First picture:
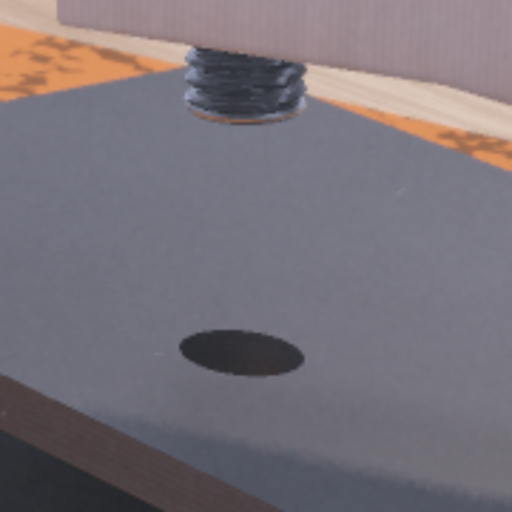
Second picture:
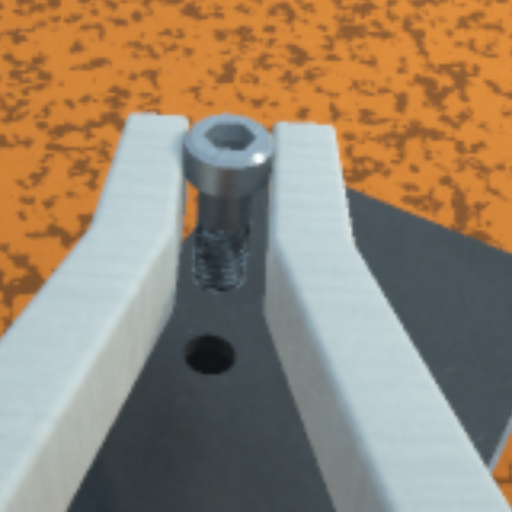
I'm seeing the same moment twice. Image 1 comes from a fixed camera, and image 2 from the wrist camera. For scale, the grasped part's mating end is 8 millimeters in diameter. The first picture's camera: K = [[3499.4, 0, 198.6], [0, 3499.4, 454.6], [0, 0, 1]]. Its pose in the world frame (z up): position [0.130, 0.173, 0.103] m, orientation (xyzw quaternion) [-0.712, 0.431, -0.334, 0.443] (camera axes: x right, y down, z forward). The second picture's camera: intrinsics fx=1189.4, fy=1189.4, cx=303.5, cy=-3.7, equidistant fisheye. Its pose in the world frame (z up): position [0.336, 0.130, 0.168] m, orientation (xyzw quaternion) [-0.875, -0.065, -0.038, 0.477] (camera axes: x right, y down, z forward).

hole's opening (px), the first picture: (241, 352)
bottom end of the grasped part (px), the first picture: (245, 108)
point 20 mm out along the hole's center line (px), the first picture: (272, 61)
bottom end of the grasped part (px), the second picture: (218, 277)
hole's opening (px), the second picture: (209, 354)
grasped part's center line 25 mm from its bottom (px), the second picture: (229, 142)
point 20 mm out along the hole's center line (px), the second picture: (219, 269)
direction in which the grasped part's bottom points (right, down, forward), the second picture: [-0.10, 0.88, 0.47]
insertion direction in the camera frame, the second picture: [-0.13, 0.83, 0.54]
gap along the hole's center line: 16.6 mm
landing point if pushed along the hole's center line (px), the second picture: (210, 347)
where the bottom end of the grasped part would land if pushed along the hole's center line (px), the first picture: (220, 347)
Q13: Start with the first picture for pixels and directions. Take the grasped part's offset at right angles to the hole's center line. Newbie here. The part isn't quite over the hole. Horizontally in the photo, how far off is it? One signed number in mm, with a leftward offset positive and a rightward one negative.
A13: +1.4 mm
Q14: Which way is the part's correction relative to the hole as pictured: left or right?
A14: Right
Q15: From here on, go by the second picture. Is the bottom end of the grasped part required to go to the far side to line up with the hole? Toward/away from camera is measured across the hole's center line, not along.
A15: no
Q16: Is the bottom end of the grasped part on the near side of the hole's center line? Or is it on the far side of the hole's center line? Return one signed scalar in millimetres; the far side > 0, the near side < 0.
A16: 1.5
